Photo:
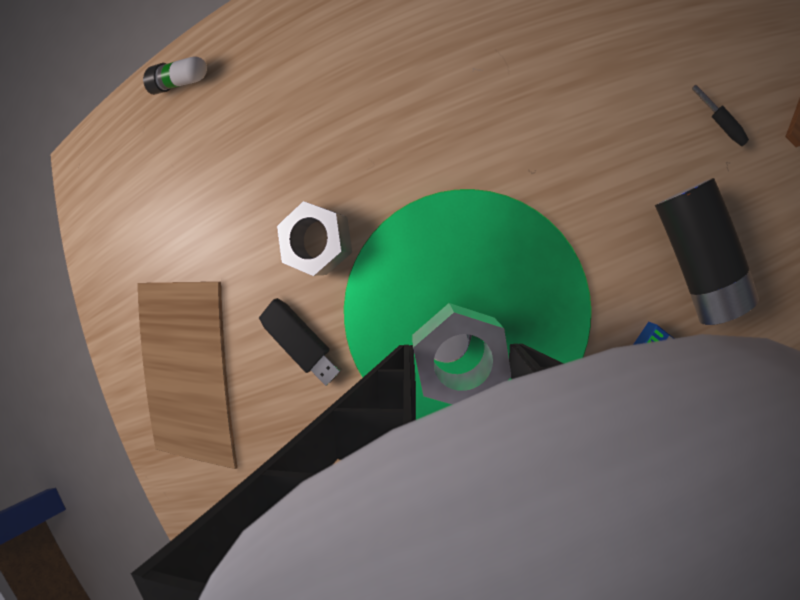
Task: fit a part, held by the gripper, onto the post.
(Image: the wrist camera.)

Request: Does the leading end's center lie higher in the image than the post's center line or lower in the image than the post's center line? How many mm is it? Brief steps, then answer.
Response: Leading end at [457, 348], post at [445, 340]
Gap along the axis ≈ 12.9 mm
Pushed straight on, it lands at [460, 343]
Its miss has a component of 2.3 px toward the bottom of the picture
Scale that way ≈ 2.36 px/mm
Offset = 2.3 / 2.36 = 1.0 mm
So: lower, 1.0 mm

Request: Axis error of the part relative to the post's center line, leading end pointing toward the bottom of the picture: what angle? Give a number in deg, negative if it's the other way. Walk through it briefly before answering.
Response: Leading end at [457, 348]
10 mm back along its center line: [461, 356]
If it were straight, that would be at [455, 354]
The difference has a component of 2.7 px toward the bottom of the picture
At about 2.69 px/mm, that's 2.7 / 2.69 = 1.0 mm
Its rear end leans asin(1.0 / 10) = 6° that way, so its leading end points toward the top of the picture
So: -6

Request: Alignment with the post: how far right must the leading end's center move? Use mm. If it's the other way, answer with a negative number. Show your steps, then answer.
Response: Leading end at [457, 348], post at [445, 340]
Gap along the axis ≈ 12.9 mm
Pushed straight on, it lands at [460, 343]
Its miss has a component of 14.8 px right
Scale that way ≈ 2.39 px/mm
Offset = 14.8 / 2.39 = 6.2 mm
So: -6.2

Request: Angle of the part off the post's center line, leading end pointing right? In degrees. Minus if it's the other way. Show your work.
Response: Leading end at [457, 348]
10 mm back along its center line: [461, 356]
If it were straight, that would be at [455, 354]
The difference has a component of 5.6 px right
At about 2.74 px/mm, that's 5.6 / 2.74 = 2.0 mm
Its rear end leans asin(2.0 / 10) = 12° that way, so its leading end points left
So: -12
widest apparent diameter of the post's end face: 43 px
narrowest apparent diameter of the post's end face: 42 px
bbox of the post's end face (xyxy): [424, 318, 467, 361]
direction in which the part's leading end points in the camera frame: [0.00, -0.16, 0.99]
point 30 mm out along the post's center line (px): [436, 354]
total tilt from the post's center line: 13°
